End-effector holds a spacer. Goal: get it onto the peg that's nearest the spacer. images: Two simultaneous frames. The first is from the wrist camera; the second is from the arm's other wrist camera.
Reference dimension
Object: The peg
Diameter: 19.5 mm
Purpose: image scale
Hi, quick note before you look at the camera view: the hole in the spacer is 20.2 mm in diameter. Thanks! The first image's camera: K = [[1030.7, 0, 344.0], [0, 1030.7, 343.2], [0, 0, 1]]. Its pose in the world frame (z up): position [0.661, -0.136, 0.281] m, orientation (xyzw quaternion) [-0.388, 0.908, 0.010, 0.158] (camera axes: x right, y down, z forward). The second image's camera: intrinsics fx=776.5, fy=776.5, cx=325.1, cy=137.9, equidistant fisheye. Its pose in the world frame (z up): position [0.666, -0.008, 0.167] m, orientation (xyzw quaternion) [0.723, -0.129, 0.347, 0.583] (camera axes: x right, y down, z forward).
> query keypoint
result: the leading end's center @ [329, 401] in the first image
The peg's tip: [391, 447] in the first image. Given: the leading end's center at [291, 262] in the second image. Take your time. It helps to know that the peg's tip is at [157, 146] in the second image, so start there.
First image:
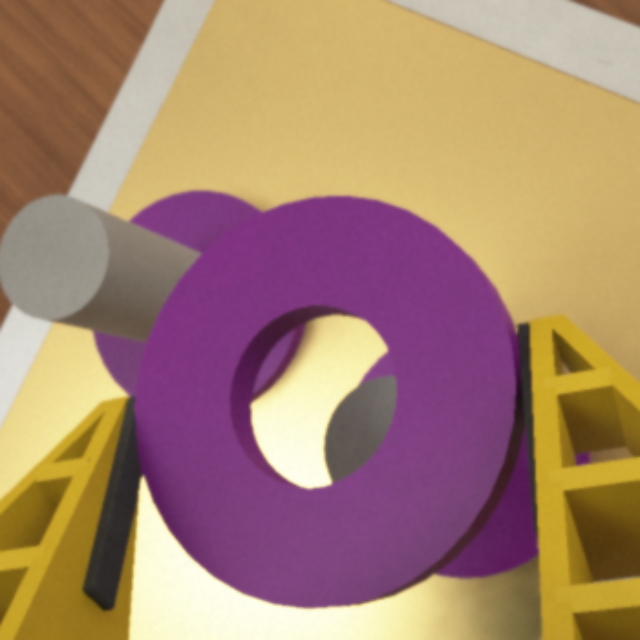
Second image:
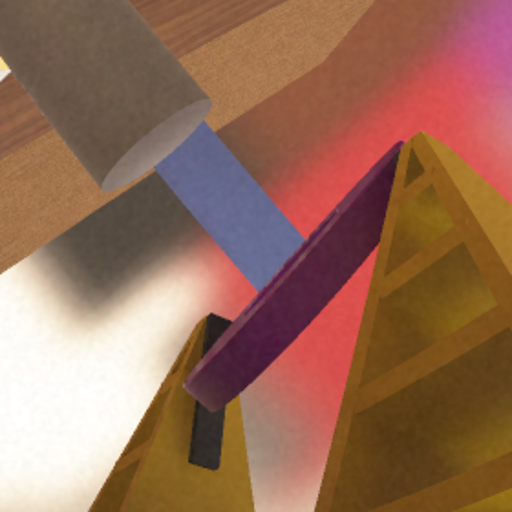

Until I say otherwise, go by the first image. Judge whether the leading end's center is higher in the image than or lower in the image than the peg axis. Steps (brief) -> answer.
Leading end at [329, 401], peg at [391, 447]
Gap along the axis ≈ 23.9 mm
Pushed straight on, it lands at [383, 410]
Its miss has a component of 37.5 px up in the image
Scale that way ≈ 7.38 px/mm
Offset = 37.5 / 7.38 = 5.1 mm
Answer: higher
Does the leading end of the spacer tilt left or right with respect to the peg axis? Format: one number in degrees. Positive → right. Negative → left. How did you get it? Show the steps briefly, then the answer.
Leading end at [329, 401]
10 mm back along its center line: [291, 388]
If it were straight, that would be at [300, 396]
The difference has a component of 9.1 px left
At about 8.94 px/mm, that's 9.1 / 8.94 = 1.0 mm
Its tail end leans asin(1.0 / 10) = 6° that way, so its leading end points right
Answer: 6
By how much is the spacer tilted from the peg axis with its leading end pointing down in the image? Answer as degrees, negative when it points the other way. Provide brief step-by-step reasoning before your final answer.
Leading end at [329, 401]
10 mm back along its center line: [291, 388]
If it were straight, that would be at [300, 396]
The difference has a component of 8.8 px up in the image
At about 9.48 px/mm, that's 8.8 / 9.48 = 0.9 mm
Its tail end leans asin(0.9 / 10) = 5° that way, so its leading end points down in the image
Answer: 5
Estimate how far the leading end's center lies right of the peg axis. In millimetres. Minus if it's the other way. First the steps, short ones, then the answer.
Leading end at [329, 401], peg at [391, 447]
Gap along the axis ≈ 23.9 mm
Pushed straight on, it lands at [383, 410]
Its miss has a component of 7.3 px left
Scale that way ≈ 7.12 px/mm
Offset = 7.3 / 7.12 = 1.0 mm
Answer: -1.0
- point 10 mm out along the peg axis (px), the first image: [371, 447]
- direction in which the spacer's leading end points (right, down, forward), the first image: [0.39, 0.19, 0.90]
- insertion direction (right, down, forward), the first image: [0.29, 0.10, 0.95]
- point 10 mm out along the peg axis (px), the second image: [203, 202]
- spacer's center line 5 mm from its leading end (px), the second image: [318, 286]
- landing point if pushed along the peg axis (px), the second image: [181, 132]
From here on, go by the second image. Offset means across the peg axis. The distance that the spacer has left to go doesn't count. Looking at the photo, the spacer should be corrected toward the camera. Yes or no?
Yes
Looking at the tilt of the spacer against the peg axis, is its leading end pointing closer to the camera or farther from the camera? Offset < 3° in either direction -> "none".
none
